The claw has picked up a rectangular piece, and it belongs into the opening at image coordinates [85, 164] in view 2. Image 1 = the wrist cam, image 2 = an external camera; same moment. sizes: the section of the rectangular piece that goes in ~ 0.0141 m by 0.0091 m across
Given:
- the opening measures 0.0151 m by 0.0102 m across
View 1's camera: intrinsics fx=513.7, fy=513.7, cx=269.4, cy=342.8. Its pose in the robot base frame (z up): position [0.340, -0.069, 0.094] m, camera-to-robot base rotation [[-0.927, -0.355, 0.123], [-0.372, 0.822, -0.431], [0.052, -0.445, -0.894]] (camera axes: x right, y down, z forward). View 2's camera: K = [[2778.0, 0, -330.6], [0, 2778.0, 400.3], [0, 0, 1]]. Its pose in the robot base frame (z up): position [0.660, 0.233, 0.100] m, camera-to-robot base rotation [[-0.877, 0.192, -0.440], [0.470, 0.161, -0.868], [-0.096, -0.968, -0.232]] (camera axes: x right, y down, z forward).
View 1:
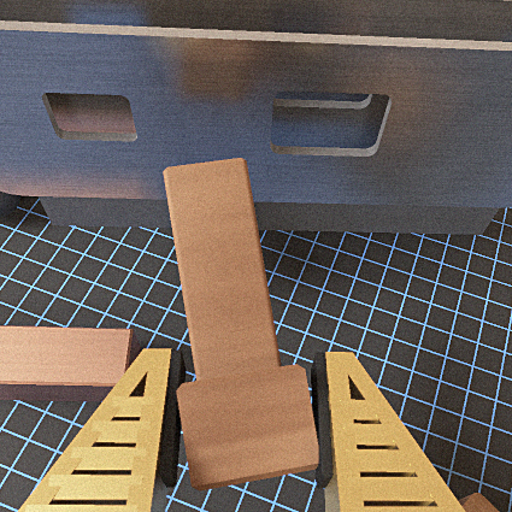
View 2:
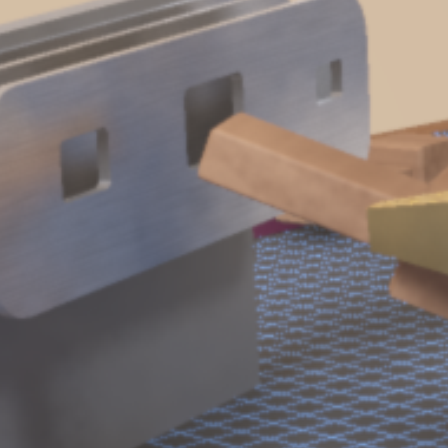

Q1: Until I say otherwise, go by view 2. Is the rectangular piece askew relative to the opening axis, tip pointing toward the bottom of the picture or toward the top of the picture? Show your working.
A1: Tip at (216,143)
20 mm back along its center line: (330,187)
If it were straight, that would be at (328,145)
The difference has a component of 42.0 px toward the bottom of the picture
At about 6.23 px/mm, that's 42.0 / 6.23 = 6.7 mm
Its back end leans asin(6.7 / 20) = 20° that way, so its tip points toward the top of the picture
=> Up
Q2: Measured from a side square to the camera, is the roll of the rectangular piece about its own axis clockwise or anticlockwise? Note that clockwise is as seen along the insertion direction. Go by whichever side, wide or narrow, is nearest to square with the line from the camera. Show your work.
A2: Across its tip, its midline runs from (209,164) to (223,122)
Square to the camera, that would run from (207,165) to (225,121)
So it's rolled about 18° anticlockwise
=> Anticlockwise
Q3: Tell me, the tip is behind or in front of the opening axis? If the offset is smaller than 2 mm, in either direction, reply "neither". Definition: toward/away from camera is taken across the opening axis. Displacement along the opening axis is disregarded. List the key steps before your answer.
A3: View 2: tip at (216,143), opening at (85,164)
View 1: tip at (205,171), opening at (91,118)
Let g be the gap along the axis, d the offset away from view 2's camera, and s the offset downward in view 2
s ≈ -3.9 mm
In view 2 it looks 21.2 mm out along the axis: 0.86 g + 0.51 d = 21.2
In view 1 it looks 19.6 mm across the axis (right is positive): 0.98 d + 0.21 s = 19.6
Solving: g = 12.3 mm, d = 20.8 mm
=> Behind
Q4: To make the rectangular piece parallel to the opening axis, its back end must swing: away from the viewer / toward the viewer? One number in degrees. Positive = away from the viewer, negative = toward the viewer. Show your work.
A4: If it were straight, the rectangular piece would be seen about 62° from end-on
It's seen about 77° from end-on
Its back end leans 77 - 62 = 15° away from the viewer, so its tip points toward the viewer
=> -15
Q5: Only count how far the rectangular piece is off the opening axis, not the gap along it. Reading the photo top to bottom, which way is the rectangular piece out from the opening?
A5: Toward the top
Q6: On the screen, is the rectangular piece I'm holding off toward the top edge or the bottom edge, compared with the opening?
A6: top
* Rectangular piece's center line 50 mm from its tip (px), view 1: (252,457)
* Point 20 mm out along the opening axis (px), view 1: (74,203)
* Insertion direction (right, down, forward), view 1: [-0.01, -0.90, 0.44]
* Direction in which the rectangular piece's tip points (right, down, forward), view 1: [-0.17, -0.98, 0.06]
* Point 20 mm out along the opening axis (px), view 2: (195,167)
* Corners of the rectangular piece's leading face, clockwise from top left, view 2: (211,130), (235,114), (221,156), (197,173)
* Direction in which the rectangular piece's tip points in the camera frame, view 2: [-0.85, -0.39, 0.36]
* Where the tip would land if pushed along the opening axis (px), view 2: (151,142)
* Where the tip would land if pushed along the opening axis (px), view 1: (208,122)
